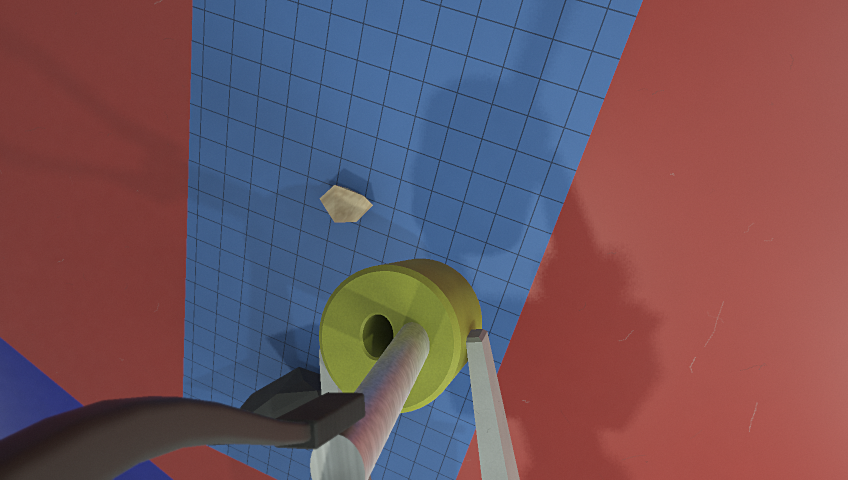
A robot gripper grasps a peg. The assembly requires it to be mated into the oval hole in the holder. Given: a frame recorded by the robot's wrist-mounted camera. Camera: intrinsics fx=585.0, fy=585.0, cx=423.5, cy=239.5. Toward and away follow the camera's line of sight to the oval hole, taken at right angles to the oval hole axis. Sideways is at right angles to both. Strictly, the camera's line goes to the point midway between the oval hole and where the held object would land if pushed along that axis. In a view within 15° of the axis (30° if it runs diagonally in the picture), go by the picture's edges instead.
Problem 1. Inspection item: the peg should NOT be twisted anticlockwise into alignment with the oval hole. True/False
True
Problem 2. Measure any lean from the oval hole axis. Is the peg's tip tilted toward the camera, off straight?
No.
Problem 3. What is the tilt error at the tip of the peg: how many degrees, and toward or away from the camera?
2° away from the camera
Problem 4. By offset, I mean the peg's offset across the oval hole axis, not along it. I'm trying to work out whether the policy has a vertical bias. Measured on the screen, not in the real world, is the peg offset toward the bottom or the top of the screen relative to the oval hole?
Bottom
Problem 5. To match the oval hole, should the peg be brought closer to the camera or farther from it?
Farther
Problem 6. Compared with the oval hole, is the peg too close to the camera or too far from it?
Too close
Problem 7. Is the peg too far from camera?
No
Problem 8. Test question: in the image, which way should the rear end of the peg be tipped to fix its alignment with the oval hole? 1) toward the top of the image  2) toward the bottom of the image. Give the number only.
1
